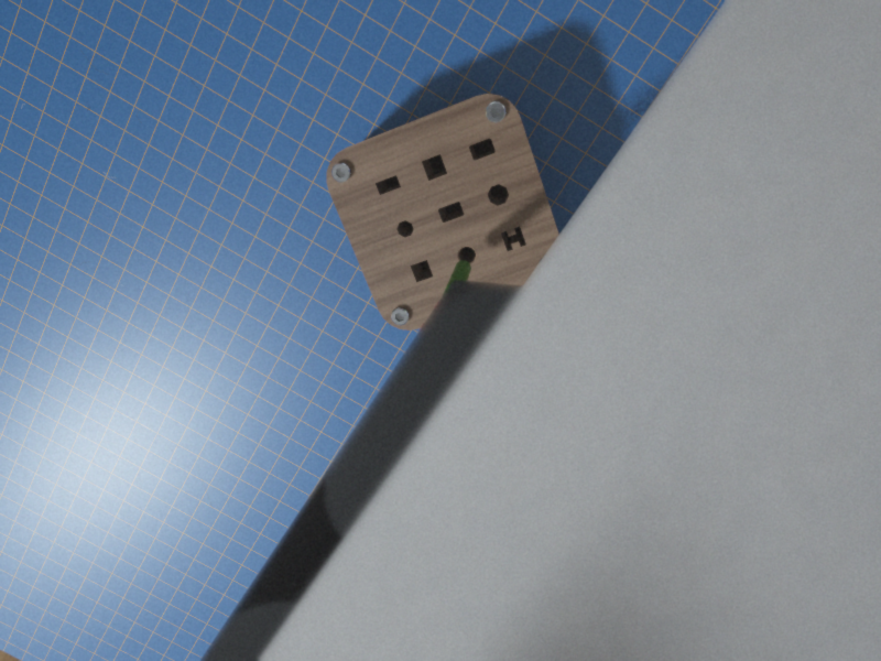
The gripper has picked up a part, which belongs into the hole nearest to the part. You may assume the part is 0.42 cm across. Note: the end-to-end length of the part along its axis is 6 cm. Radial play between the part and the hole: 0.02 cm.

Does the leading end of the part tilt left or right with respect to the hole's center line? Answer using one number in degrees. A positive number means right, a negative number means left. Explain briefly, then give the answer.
Leading end at x=463, y=267
10 mm back along its center line: x=459, y=276
If it were straight, that would be at x=460, y=276
The difference has a component of 0.9 px left
At about 3.96 px/mm, that's 0.9 / 3.96 = 0.2 mm
Its tail end leans asin(0.2 / 10) = 1° that way, so its leading end points right
So: 1

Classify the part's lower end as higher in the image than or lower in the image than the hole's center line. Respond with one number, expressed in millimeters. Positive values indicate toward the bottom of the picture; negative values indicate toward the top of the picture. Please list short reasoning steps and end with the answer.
Leading end at x=463, y=267, hole at x=467, y=255
Gap along the axis ≈ 8.6 mm
Pushed straight in, it lands at x=465, y=260
Its miss has a component of 5.2 px toward the bottom of the picture
Scale that way ≈ 3.55 px/mm
Offset = 5.2 / 3.55 = 1.5 mm
So: 1.5
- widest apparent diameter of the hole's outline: 17 px
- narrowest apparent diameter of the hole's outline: 17 px
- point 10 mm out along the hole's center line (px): x=464, y=263
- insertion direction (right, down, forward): [0.10, -0.32, 0.94]
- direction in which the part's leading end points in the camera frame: [0.12, -0.31, 0.94]
